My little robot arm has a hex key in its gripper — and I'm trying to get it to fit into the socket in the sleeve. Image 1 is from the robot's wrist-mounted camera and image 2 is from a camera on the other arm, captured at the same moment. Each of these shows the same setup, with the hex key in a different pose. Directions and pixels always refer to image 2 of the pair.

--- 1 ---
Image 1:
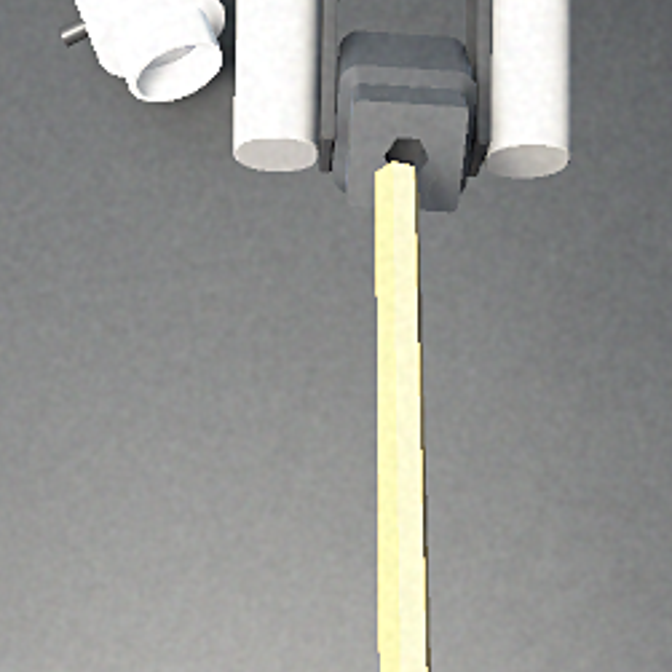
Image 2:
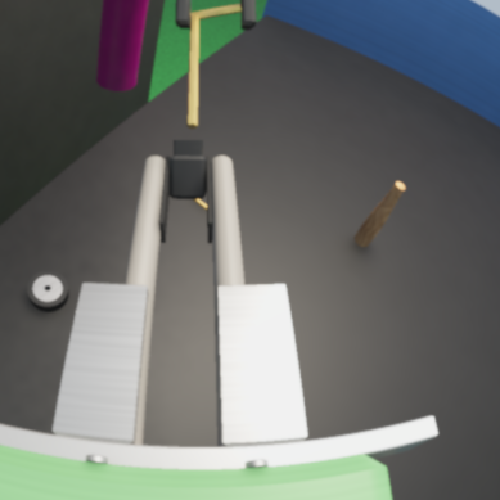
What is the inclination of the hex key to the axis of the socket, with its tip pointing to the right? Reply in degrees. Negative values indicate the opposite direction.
-0.2
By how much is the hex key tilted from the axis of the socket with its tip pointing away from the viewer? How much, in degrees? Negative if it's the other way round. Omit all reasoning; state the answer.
-27.6
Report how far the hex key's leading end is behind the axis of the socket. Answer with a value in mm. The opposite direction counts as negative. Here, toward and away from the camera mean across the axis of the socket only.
-0.2
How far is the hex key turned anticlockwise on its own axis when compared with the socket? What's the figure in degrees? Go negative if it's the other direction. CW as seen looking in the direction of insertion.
-13.1
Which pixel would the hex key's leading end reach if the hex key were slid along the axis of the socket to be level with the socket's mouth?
(191, 141)
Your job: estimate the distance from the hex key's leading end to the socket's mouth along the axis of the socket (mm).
6.1 mm

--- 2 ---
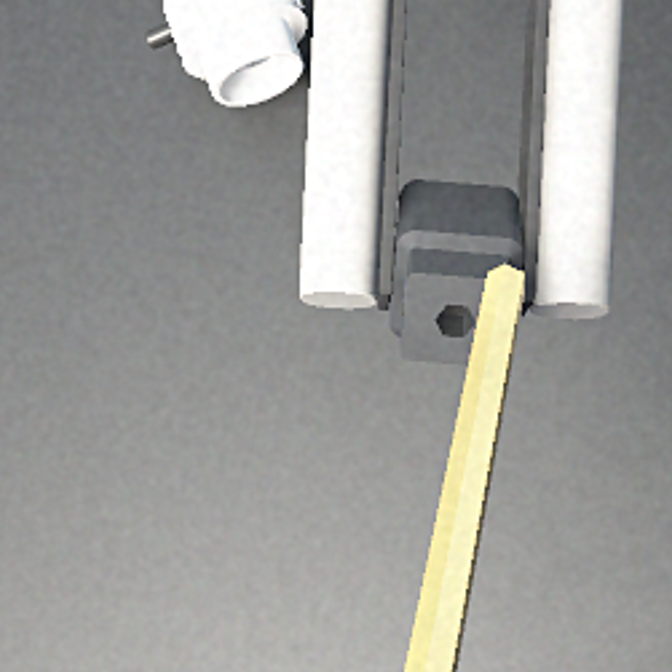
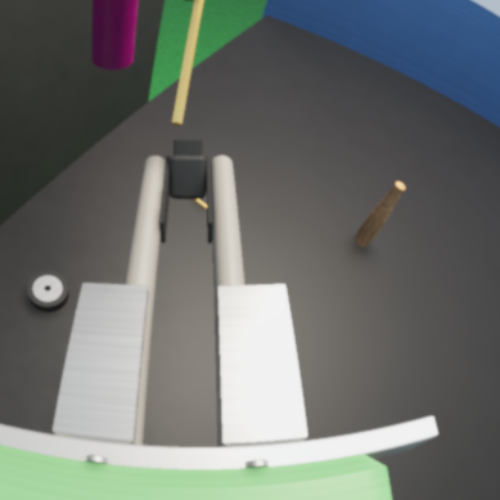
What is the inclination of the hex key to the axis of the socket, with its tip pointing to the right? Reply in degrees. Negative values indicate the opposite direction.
-7.9
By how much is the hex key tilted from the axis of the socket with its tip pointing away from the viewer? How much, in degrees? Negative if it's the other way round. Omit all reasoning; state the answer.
-10.9
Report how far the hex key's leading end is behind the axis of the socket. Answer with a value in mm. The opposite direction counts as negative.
-8.4
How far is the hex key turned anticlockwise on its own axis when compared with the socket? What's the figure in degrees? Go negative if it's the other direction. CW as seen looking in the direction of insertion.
-19.6
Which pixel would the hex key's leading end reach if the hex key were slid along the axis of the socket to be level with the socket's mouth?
(176, 139)
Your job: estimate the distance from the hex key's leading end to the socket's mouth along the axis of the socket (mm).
6.0 mm

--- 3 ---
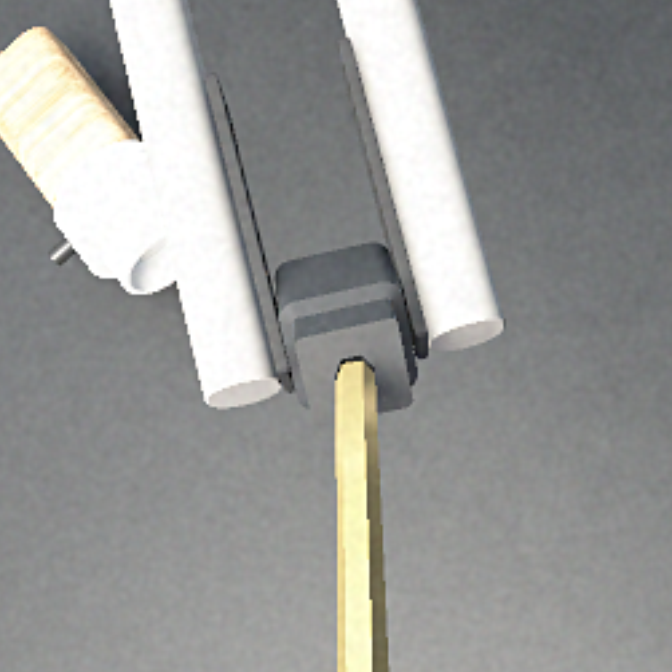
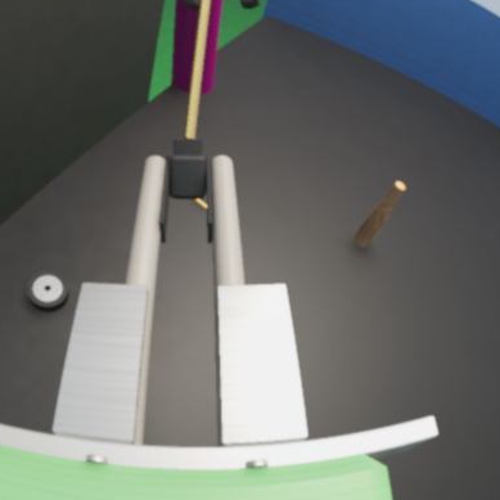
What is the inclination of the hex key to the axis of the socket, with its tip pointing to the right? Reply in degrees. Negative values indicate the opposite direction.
-5.3
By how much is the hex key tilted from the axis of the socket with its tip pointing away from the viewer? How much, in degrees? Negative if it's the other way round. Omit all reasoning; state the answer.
-4.4
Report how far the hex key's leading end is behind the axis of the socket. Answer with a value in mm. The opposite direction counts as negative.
0.0
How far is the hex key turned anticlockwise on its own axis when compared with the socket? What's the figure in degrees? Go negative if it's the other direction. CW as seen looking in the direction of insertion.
-0.1
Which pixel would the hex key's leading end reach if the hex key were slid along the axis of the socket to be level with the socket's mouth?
(188, 141)
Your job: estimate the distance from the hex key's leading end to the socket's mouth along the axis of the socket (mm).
0.7 mm

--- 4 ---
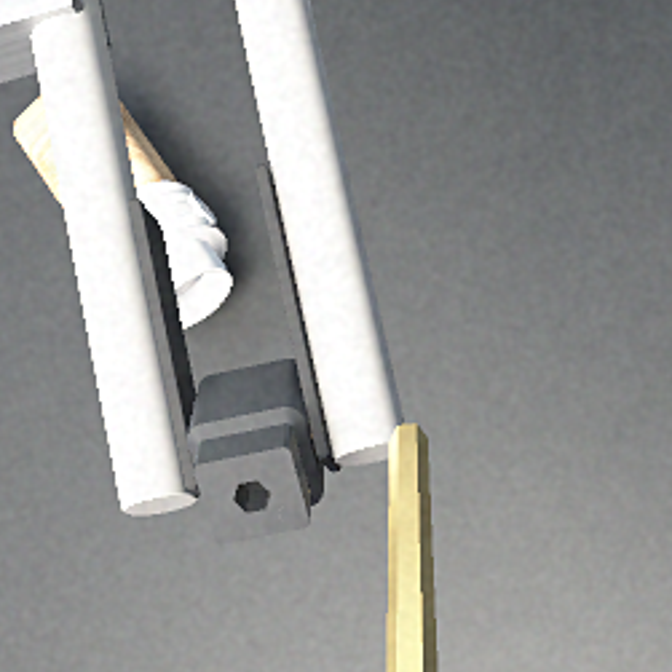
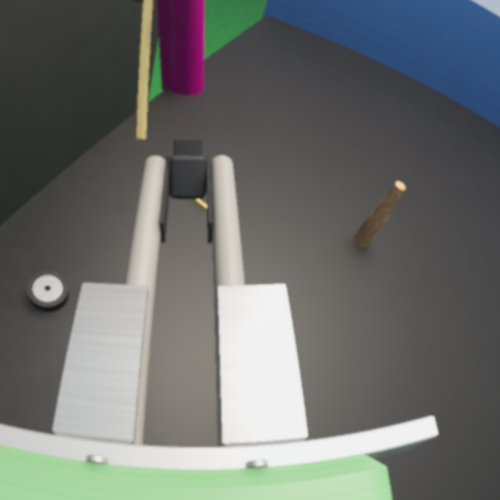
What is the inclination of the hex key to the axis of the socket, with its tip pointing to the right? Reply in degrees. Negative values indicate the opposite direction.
-0.5
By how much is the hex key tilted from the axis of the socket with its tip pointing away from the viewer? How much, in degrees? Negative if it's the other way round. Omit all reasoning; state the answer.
3.1
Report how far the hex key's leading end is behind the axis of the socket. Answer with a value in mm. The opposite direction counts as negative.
-1.1
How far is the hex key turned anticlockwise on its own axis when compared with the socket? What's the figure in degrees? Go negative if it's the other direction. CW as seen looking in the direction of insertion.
-5.0
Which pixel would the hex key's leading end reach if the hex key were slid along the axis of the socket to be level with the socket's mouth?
(140, 139)
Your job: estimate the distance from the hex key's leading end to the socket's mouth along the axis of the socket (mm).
0.3 mm

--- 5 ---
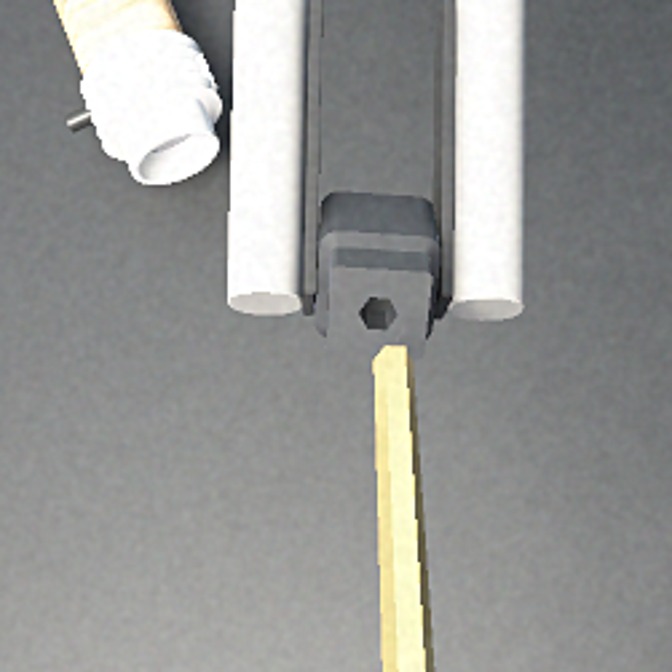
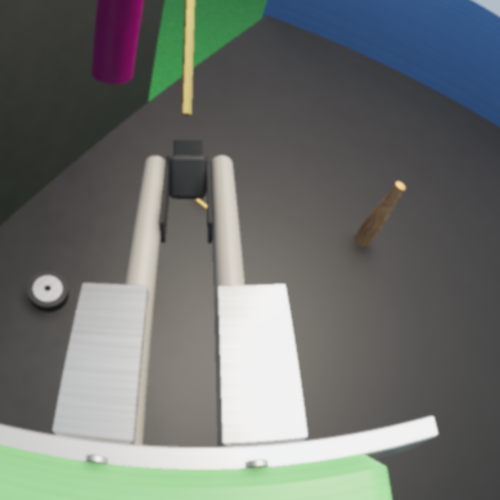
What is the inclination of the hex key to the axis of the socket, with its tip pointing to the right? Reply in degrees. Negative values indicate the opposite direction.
-0.3
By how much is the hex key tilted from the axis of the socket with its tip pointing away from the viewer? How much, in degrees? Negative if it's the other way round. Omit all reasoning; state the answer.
-5.4
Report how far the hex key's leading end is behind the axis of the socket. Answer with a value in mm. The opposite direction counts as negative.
0.9
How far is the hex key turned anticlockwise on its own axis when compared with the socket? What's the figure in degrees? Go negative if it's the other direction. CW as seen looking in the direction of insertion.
0.2
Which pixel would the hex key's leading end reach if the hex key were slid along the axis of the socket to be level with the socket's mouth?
(185, 141)
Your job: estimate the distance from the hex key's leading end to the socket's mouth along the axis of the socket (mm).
11.2 mm

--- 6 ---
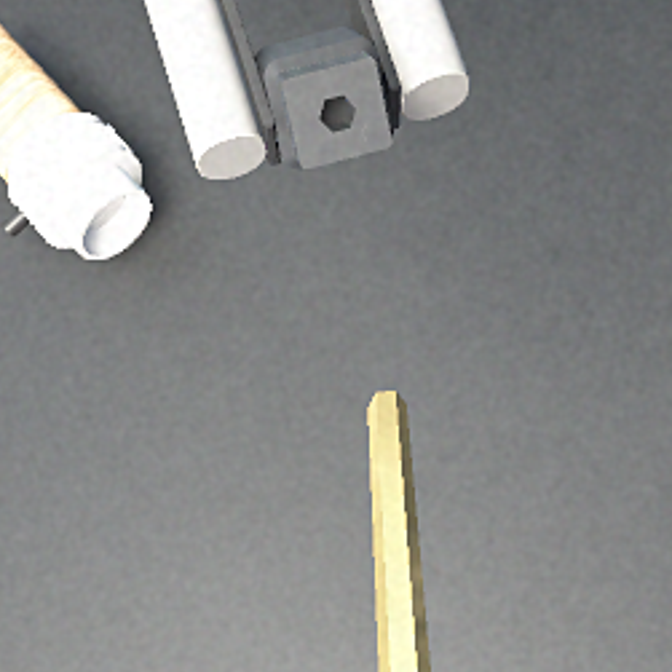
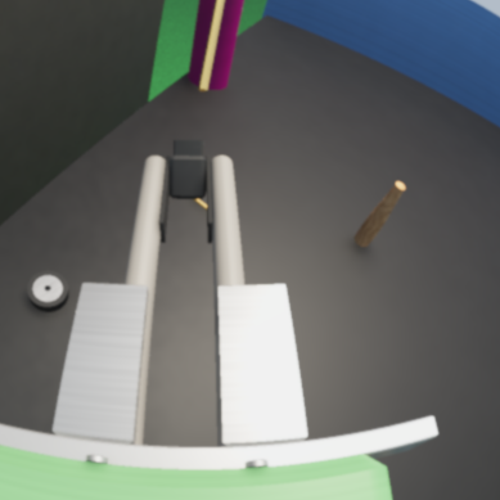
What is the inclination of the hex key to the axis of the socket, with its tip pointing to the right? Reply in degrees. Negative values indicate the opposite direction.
-9.5
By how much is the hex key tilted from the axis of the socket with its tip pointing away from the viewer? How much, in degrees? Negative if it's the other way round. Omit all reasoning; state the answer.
-5.1
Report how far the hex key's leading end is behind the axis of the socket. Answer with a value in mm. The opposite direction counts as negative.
28.3
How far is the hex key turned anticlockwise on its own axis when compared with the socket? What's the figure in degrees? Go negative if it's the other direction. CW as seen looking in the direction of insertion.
-5.6
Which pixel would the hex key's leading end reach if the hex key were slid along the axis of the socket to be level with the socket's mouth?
(201, 145)
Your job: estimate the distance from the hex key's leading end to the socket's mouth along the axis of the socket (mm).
27.7 mm
